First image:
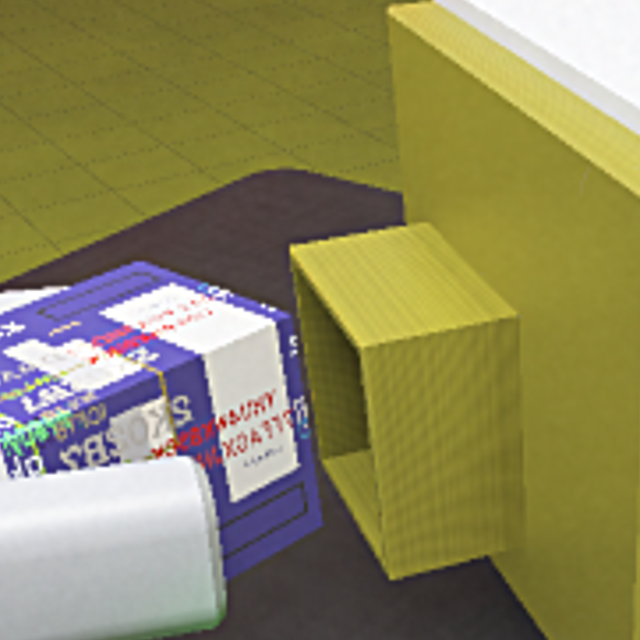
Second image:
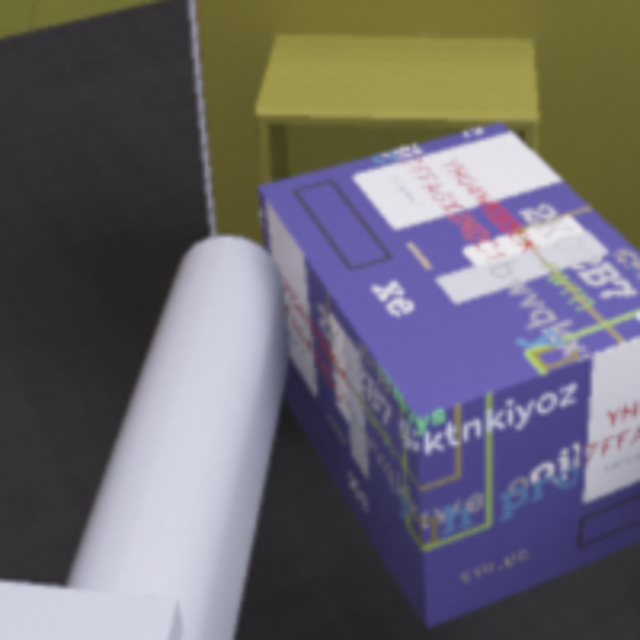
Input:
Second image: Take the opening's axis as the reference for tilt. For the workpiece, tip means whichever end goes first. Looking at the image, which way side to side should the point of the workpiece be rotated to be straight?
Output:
Right
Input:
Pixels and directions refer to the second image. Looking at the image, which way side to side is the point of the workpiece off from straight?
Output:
Left
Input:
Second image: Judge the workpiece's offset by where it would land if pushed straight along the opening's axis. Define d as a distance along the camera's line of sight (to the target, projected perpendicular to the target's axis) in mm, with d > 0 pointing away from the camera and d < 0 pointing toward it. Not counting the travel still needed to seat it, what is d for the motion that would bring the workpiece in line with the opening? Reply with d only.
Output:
6.8
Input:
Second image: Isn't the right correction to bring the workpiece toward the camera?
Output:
No
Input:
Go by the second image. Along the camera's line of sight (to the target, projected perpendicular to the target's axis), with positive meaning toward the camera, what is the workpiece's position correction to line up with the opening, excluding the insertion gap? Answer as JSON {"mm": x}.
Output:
{"mm": -6.8}
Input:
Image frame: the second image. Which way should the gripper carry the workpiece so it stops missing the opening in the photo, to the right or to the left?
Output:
It should carry it to the right.
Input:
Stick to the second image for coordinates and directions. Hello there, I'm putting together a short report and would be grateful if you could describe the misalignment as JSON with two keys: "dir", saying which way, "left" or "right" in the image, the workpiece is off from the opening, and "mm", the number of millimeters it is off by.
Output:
{"dir": "left", "mm": 1.0}
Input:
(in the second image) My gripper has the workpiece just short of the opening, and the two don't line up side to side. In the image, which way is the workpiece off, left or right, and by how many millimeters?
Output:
Left, 1.0 mm
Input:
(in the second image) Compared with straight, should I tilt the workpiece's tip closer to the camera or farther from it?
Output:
Closer to the camera.
